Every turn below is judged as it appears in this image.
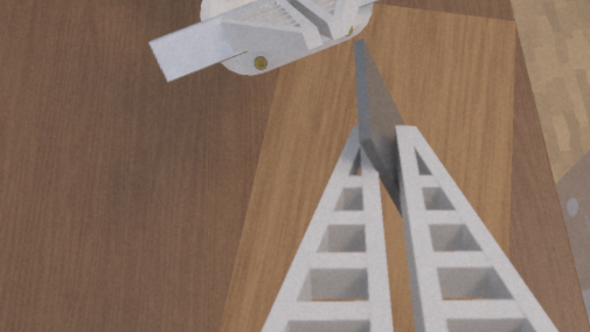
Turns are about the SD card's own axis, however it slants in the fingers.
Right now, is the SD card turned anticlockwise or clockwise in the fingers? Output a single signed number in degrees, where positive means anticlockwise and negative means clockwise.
24

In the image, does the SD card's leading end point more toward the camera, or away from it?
Away
